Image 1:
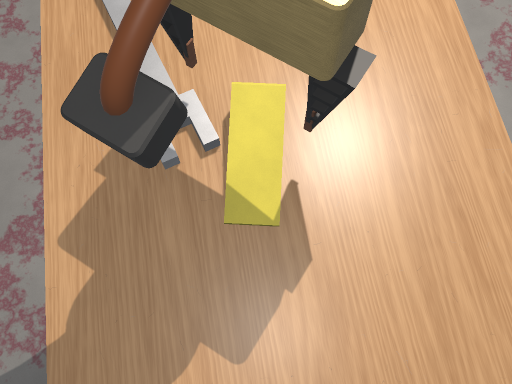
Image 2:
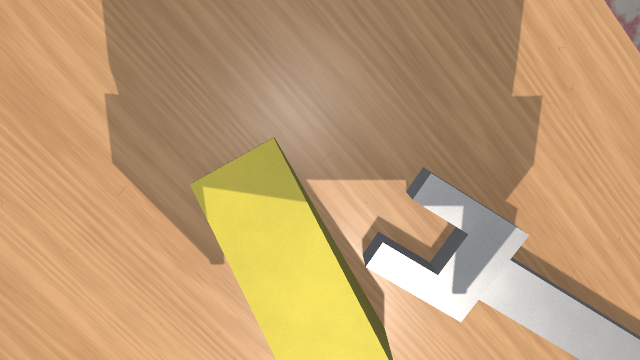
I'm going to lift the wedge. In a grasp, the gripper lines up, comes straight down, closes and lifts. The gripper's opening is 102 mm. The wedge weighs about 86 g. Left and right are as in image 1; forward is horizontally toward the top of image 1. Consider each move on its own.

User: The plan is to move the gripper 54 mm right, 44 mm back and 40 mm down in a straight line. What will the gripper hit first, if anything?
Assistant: The wedge

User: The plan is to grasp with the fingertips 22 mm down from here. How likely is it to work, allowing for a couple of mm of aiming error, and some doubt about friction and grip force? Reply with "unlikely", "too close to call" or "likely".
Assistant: unlikely

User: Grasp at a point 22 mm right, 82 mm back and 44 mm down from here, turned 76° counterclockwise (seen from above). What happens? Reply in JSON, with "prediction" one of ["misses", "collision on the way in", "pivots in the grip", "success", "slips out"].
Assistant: {"prediction": "slips out"}

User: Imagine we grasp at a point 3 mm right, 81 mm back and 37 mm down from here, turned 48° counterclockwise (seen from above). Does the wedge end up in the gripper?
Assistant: No

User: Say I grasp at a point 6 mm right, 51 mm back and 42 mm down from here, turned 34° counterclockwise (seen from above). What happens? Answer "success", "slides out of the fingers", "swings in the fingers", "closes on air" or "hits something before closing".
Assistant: success
